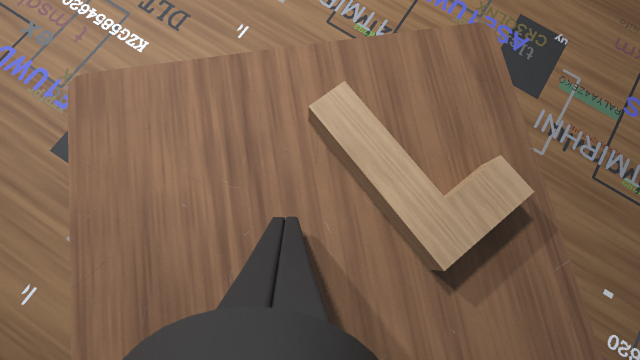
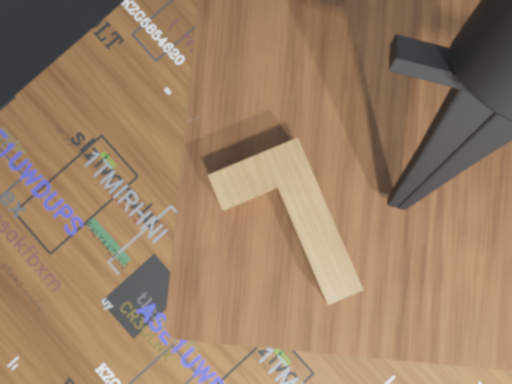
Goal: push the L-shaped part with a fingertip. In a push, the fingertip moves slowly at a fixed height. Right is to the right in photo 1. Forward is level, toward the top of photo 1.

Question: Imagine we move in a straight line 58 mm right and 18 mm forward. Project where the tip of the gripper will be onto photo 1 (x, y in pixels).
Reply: (400, 188)

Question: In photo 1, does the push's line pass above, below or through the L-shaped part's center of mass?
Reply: Through it

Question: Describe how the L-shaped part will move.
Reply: It slides along with almost no turn.
